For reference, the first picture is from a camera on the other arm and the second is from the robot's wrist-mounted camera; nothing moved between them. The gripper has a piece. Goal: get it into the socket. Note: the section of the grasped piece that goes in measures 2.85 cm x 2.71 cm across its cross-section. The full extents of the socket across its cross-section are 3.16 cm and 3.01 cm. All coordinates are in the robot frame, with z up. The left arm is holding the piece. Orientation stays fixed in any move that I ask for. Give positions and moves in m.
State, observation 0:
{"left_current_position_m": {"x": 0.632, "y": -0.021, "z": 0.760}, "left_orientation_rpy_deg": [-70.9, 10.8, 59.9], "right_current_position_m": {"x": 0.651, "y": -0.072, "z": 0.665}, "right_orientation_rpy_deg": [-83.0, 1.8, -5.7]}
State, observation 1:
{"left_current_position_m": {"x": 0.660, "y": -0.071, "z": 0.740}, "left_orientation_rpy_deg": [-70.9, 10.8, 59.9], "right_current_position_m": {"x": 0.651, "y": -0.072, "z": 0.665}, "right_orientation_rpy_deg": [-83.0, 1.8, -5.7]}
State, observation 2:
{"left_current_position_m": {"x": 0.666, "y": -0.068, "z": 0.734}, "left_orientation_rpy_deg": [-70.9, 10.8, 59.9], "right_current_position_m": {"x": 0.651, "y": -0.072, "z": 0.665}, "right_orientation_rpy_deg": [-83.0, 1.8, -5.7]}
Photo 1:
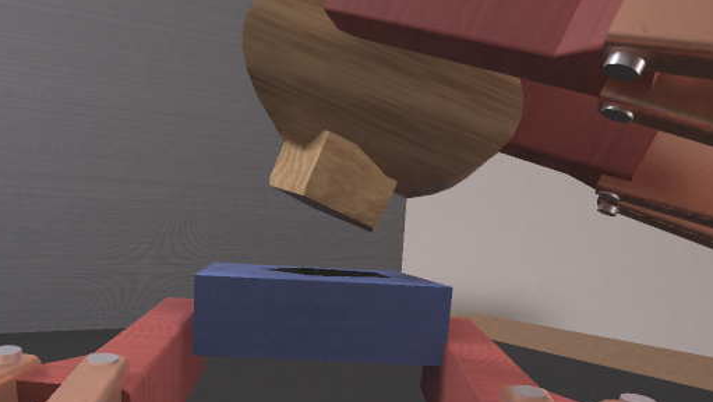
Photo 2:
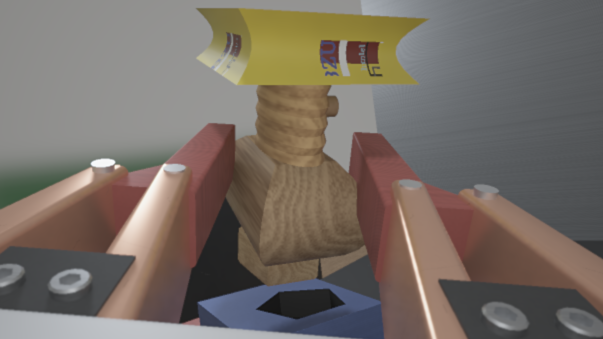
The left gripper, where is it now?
{"x": 0.666, "y": -0.068, "z": 0.734}
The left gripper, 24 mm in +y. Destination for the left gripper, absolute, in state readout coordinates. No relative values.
{"x": 0.666, "y": -0.044, "z": 0.734}
